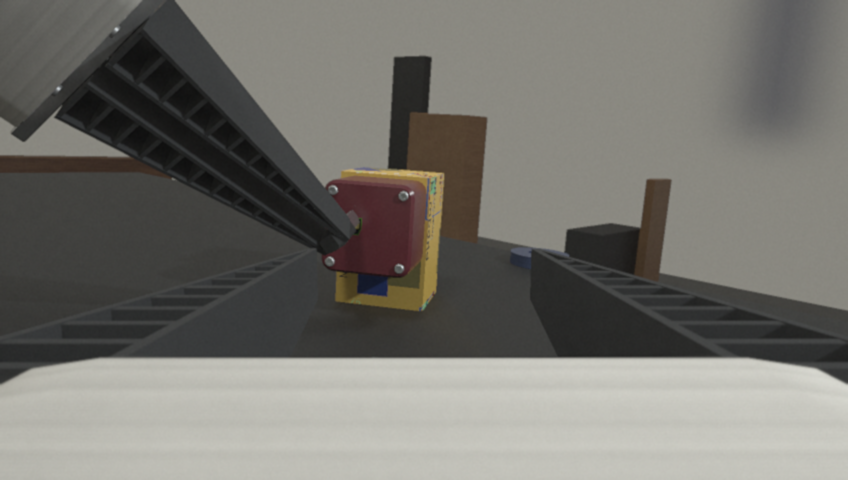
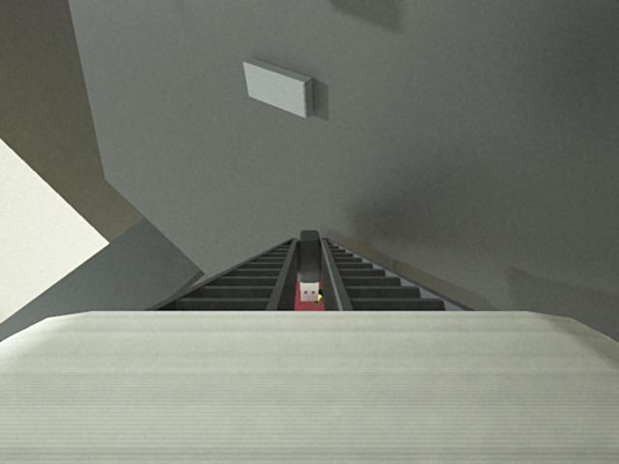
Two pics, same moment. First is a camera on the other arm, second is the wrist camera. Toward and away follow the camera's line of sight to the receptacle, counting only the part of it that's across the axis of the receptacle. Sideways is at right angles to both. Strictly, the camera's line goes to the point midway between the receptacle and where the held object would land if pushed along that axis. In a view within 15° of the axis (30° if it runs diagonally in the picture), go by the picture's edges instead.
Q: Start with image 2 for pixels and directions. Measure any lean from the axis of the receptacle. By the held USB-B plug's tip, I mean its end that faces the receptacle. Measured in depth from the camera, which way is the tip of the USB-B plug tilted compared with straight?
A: Toward the camera

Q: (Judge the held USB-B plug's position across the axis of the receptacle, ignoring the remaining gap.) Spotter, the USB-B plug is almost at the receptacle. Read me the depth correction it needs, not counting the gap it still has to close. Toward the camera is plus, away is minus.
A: -2.7 mm

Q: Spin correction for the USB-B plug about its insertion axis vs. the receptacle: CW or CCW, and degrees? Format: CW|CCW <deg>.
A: CW 38

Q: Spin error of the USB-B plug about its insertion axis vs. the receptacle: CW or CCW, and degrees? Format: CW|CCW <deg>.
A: CCW 38
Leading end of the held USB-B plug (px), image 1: [351, 219]
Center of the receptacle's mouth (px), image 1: [352, 226]
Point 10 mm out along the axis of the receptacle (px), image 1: [346, 228]
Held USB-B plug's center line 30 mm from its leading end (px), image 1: [332, 241]
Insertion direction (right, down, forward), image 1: [0.18, -0.16, 0.97]
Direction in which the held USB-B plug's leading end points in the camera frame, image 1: [0.19, -0.37, 0.91]
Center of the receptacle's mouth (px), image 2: [314, 293]
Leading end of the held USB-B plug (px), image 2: [309, 296]
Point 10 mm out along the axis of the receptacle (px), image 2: [312, 280]
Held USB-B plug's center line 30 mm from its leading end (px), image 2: [309, 243]
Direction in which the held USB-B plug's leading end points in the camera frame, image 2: [0.00, 0.83, 0.56]
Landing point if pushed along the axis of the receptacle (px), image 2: [310, 299]
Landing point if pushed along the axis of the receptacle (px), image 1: [352, 218]

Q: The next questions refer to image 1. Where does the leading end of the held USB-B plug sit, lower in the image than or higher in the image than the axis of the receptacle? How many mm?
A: Higher, 3.4 mm

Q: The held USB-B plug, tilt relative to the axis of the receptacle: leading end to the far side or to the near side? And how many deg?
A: Near side, 6 degrees

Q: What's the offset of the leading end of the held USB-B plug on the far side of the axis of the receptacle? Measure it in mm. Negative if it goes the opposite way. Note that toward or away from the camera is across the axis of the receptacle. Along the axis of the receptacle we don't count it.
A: -1.7
